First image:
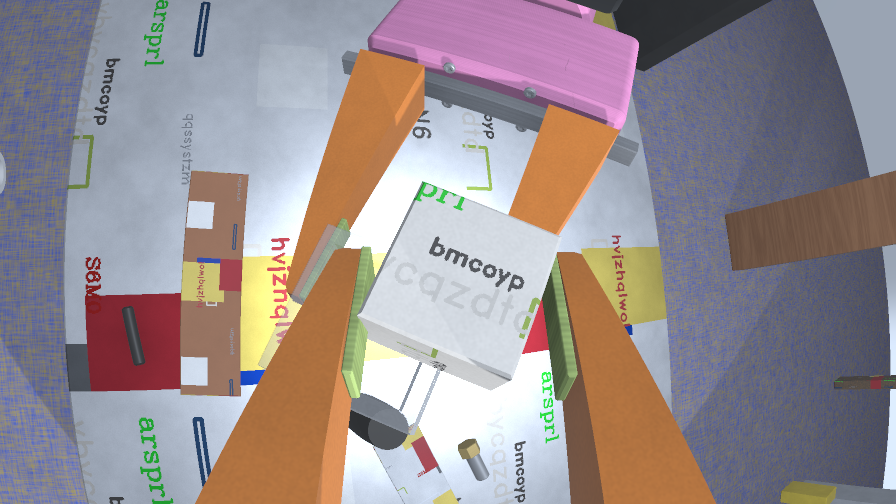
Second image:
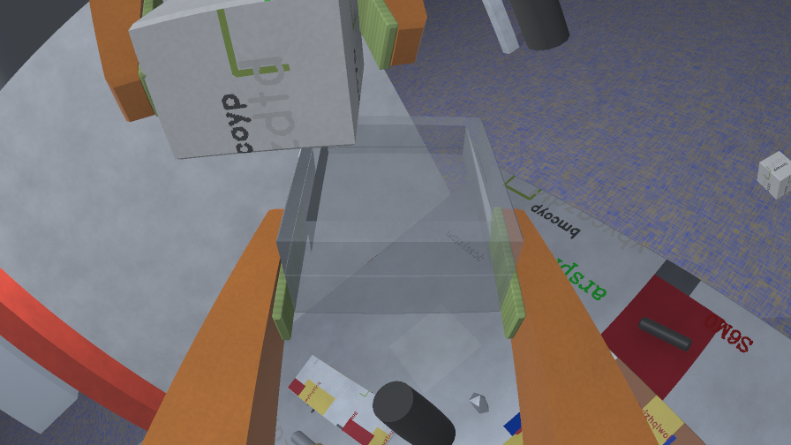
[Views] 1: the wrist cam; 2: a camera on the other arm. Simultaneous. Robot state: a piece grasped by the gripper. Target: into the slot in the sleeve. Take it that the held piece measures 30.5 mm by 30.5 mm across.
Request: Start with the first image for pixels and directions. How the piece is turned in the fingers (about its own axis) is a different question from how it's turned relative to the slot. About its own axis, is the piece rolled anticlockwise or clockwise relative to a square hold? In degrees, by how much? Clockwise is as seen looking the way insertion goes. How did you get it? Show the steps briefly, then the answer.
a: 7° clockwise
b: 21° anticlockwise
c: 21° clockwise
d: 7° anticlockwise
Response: Across its leading end, its midline runs from (397, 283) to (510, 330)
Square in the fingers, that would run from (391, 304) to (514, 308)
So it's rolled about 21° clockwise
Answer: c
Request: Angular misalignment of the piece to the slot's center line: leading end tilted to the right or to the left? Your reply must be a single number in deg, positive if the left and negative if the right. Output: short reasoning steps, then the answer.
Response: Leading end at (453, 306)
20 mm back along its center line: (462, 280)
If it were straight, that would be at (456, 280)
The difference has a component of 6.4 px to the right
At about 5.1 px/mm, that's 6.4 / 5.1 = 1.3 mm
Its back end leans asin(1.3 / 20) = 4° that way, so its leading end points to the left
Answer: 4
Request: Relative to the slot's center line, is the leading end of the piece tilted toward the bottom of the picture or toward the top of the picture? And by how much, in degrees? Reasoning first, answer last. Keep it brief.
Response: Leading end at (453, 306)
20 mm back along its center line: (462, 280)
If it were straight, that would be at (456, 280)
The difference has a component of 0.6 px toward the bottom of the picture
At about 4.85 px/mm, that's 0.6 / 4.85 = 0.1 mm
Its back end leans asin(0.1 / 20) = 0° that way
Answer: 0°
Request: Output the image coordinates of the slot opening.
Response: (364, 322)
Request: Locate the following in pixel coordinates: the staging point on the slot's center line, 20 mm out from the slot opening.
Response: (351, 303)
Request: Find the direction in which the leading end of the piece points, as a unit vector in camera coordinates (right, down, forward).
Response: [-0.05, 0.36, 0.93]
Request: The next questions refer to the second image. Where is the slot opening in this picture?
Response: (398, 165)
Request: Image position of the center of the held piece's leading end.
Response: (279, 107)
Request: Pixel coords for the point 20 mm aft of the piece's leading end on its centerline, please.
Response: (257, 4)
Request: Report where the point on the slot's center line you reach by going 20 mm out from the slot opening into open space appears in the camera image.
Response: (400, 84)
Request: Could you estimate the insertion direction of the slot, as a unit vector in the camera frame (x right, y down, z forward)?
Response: [0.00, 0.72, 0.69]
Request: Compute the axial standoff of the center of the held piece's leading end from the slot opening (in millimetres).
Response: 19.7 mm
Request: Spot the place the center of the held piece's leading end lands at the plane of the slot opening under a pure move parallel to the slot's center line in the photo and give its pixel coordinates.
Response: (292, 189)
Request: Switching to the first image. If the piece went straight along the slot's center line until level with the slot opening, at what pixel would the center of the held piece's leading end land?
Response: (451, 325)
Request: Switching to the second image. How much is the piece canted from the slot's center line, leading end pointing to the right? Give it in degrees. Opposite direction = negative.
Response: 4
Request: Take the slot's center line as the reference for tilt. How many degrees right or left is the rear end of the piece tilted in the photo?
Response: 4° left.
